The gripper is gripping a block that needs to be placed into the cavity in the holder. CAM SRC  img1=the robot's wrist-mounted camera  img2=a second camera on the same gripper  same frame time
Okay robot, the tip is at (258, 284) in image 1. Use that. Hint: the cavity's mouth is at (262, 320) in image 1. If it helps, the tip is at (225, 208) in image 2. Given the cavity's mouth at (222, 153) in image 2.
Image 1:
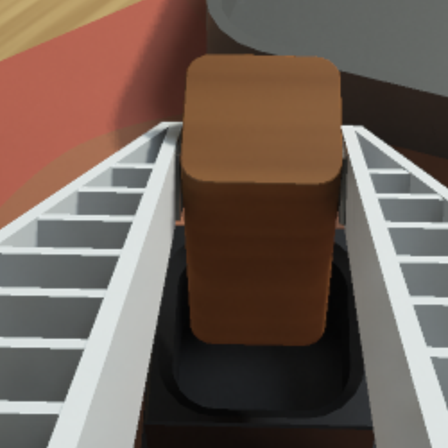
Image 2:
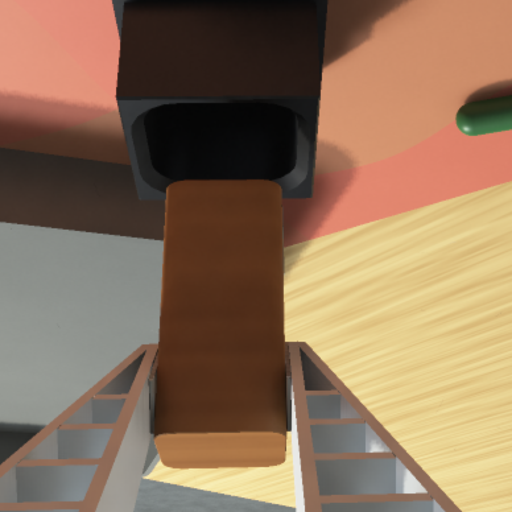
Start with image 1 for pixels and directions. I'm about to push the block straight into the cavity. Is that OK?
Yes. It's lined up and straight, so slide it straight in.
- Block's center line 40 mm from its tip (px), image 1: (262, 121)
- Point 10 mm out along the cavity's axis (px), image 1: (263, 288)
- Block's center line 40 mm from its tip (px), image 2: (222, 444)
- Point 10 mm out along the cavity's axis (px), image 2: (221, 202)
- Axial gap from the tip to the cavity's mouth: 11 mm
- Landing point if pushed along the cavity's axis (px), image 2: (226, 153)
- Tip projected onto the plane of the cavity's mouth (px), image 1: (257, 320)

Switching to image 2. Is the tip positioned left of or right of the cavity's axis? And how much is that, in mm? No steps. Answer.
Right, 1 mm

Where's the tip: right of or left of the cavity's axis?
Right

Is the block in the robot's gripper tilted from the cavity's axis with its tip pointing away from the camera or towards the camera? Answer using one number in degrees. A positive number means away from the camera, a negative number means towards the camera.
0

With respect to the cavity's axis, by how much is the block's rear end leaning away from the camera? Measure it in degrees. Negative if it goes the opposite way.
0
